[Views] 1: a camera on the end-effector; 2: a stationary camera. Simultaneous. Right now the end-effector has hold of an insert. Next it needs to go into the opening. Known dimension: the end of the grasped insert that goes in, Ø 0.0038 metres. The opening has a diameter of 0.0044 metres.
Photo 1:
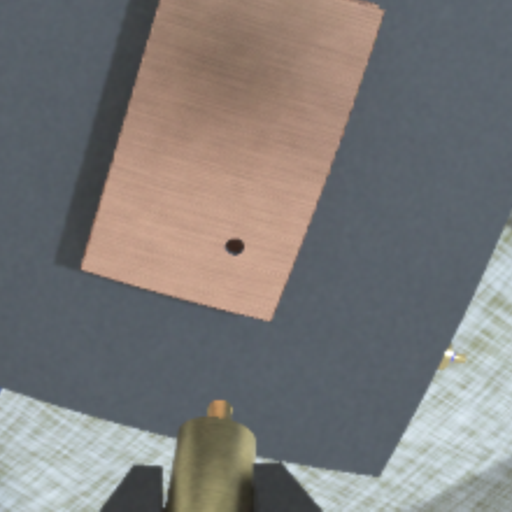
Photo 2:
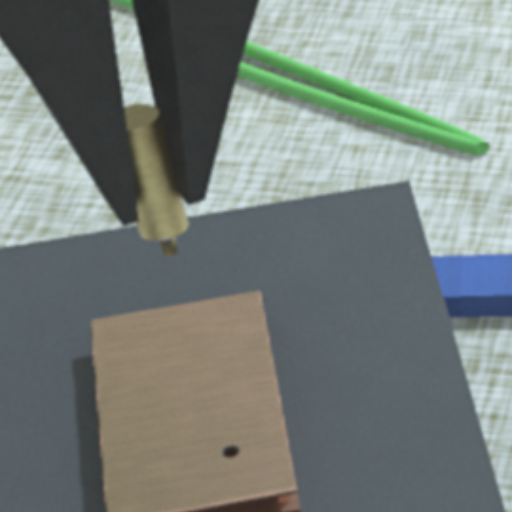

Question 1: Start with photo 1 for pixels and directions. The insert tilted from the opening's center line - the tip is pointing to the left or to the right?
Right
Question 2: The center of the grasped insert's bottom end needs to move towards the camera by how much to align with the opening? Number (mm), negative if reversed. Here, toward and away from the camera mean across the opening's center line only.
-4.1
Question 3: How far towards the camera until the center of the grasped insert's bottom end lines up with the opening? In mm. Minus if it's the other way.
-4.1
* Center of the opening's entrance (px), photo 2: [230, 451]
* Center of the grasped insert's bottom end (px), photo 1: [220, 408]
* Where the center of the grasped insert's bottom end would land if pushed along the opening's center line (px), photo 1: [222, 231]
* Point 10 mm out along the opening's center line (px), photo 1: [235, 266]
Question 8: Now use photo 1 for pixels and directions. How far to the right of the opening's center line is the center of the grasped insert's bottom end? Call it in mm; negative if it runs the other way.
-2.9
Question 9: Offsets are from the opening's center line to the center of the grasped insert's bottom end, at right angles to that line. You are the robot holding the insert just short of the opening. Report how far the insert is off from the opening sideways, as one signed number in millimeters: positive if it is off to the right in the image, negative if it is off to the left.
-2.9 mm
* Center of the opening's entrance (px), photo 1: [234, 246]
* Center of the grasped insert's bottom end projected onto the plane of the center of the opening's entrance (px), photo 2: [214, 446]
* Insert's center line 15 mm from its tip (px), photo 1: [213, 471]
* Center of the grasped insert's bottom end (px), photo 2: [170, 251]
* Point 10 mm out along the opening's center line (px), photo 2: [224, 424]
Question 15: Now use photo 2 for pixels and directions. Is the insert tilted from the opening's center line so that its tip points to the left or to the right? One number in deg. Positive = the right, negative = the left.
2
